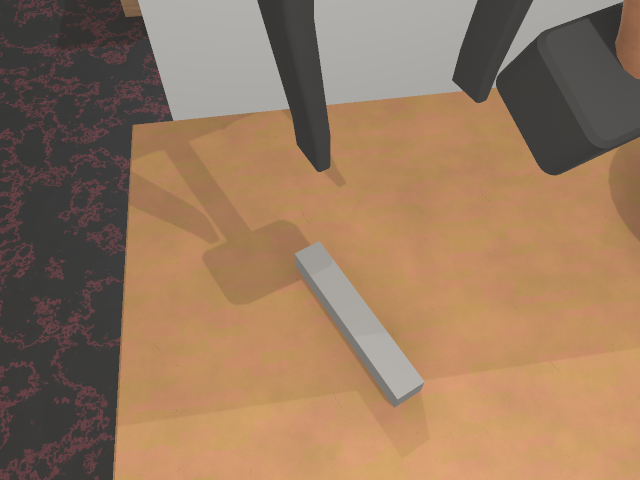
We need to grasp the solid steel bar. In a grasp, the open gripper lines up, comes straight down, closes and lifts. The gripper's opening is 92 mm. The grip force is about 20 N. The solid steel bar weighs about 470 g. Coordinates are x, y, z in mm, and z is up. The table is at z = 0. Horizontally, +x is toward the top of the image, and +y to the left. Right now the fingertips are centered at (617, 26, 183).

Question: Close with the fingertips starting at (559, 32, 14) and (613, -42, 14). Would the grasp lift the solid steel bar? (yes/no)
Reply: no
